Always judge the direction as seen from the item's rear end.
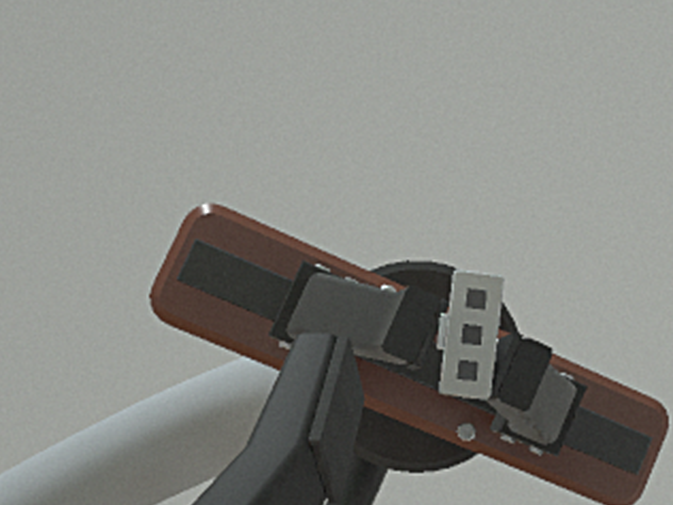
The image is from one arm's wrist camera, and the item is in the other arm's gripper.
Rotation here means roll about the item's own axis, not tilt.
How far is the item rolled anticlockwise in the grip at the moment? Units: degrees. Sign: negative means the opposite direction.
-16.9
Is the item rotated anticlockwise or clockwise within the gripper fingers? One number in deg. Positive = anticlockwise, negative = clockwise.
-16.9
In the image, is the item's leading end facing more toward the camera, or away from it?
toward
